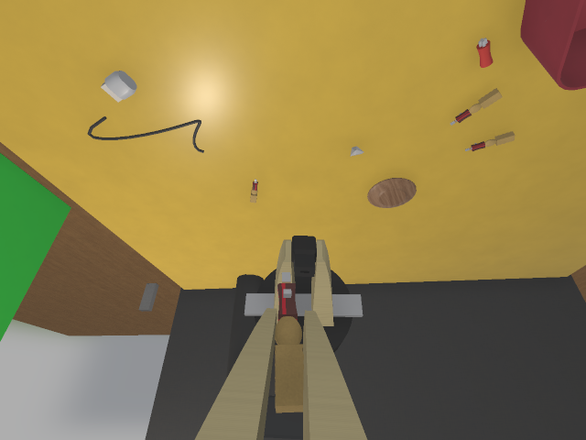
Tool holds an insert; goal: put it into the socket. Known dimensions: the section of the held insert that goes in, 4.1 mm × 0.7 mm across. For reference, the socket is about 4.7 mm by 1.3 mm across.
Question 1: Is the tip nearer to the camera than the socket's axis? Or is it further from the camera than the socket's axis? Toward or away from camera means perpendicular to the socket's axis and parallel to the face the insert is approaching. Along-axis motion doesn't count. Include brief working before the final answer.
Tip at (286, 272), socket at (304, 271)
Gap along the axis ≈ 2.5 mm
Pushed straight in, it lands at (286, 269)
Its miss has a component of 3.1 px nearer to the camera
Scale that way ≈ 1.48 px/mm
Offset = 3.1 / 1.48 = 2.1 mm
Answer: nearer
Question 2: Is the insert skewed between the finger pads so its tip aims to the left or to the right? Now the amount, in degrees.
5 deg left
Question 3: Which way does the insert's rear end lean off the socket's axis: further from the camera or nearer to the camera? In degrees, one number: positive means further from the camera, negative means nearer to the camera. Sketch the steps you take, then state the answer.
If it were straight, the insert would be seen about 45° from end-on
It's seen about 52° from end-on
Its rear end leans 52 - 45 = 7° further from the camera, so its tip points nearer to the camera
Answer: 7
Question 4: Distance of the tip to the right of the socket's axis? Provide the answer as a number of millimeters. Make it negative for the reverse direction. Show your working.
Tip at (286, 272), socket at (304, 271)
Gap along the axis ≈ 2.5 mm
Pushed straight in, it lands at (286, 269)
Its miss has a component of 18.7 px to the left
Scale that way ≈ 2.07 px/mm
Offset = 18.7 / 2.07 = 9.0 mm
Answer: -9.0
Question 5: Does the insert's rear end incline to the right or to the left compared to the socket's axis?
right
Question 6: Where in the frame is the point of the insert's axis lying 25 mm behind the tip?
(287, 321)
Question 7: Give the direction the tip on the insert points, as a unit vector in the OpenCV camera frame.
[-0.05, -0.68, 0.73]
